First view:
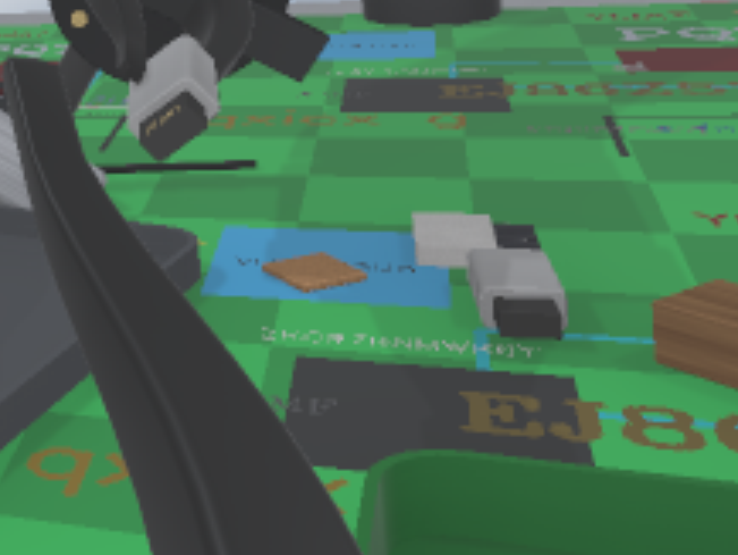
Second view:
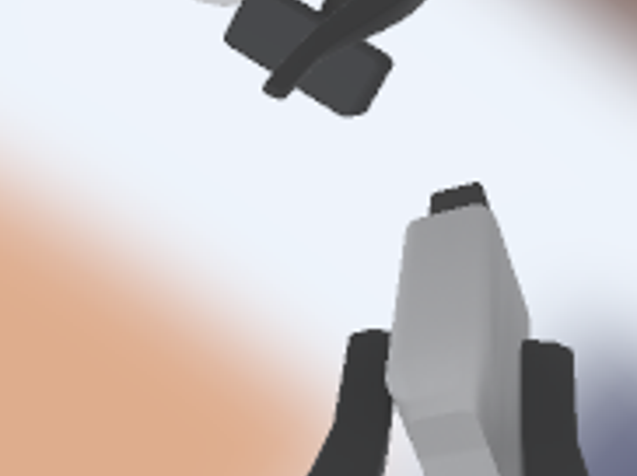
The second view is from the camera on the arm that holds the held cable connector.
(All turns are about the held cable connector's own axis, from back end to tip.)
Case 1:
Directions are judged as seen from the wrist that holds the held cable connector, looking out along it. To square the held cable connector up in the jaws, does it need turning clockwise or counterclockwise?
clockwise
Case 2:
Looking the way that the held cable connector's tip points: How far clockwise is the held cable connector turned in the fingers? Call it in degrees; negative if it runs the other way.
-20
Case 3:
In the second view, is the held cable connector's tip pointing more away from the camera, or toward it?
away
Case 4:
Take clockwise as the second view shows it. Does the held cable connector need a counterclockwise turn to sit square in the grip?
no
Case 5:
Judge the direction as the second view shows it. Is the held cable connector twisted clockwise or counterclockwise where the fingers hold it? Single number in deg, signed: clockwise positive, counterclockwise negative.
-20
